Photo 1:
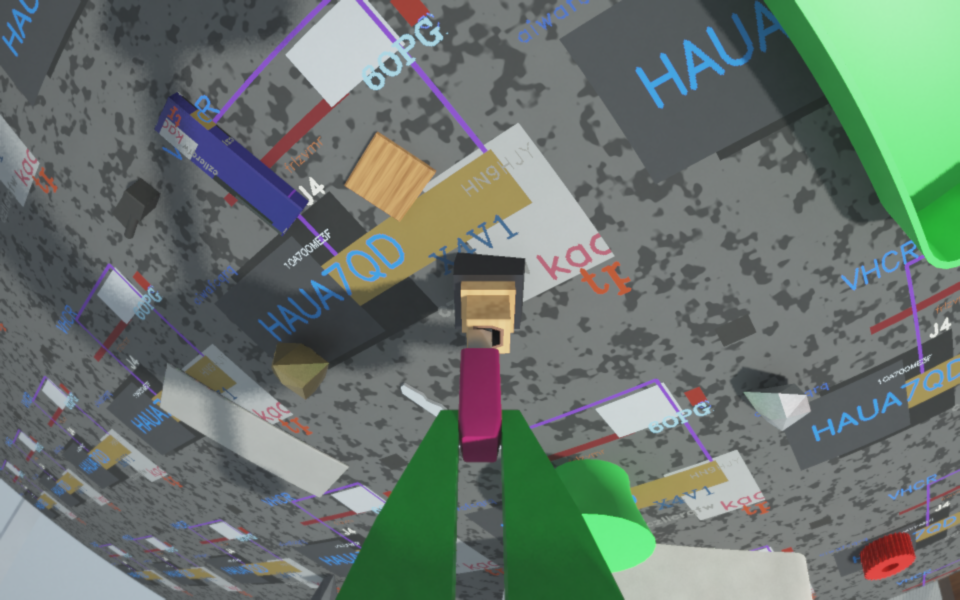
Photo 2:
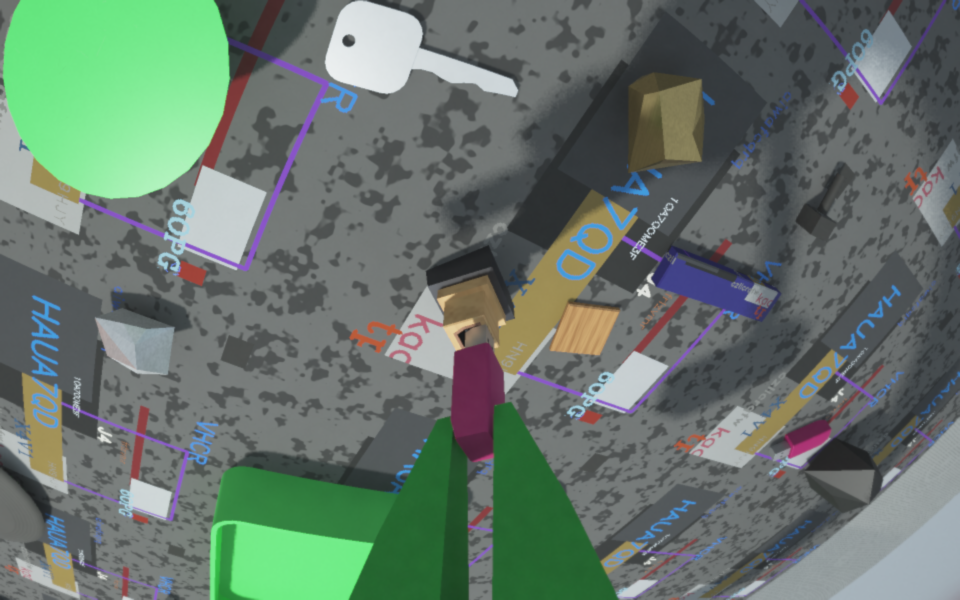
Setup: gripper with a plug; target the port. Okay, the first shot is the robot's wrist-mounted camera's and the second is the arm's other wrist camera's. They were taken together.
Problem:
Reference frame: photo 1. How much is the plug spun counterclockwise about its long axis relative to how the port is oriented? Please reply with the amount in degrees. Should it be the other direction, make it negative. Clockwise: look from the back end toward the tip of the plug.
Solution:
0

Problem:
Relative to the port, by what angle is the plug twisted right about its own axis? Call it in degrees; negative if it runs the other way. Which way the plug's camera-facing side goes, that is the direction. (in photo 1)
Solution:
0
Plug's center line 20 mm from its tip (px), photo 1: [480, 383]
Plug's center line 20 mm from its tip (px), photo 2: [479, 381]
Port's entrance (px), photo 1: [488, 337]
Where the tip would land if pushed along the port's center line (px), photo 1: [480, 337]
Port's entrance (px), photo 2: [471, 337]
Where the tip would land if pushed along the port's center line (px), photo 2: [479, 335]
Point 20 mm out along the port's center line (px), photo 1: [489, 383]
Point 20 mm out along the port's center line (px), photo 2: [470, 383]

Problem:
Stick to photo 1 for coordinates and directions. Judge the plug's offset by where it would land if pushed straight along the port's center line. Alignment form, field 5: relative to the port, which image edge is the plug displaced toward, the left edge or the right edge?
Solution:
Left edge
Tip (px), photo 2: [479, 335]
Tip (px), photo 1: [480, 338]

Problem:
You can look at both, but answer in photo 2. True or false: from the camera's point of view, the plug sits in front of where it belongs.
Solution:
True

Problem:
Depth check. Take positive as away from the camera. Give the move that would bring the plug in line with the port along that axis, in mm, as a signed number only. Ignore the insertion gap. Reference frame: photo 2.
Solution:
+1
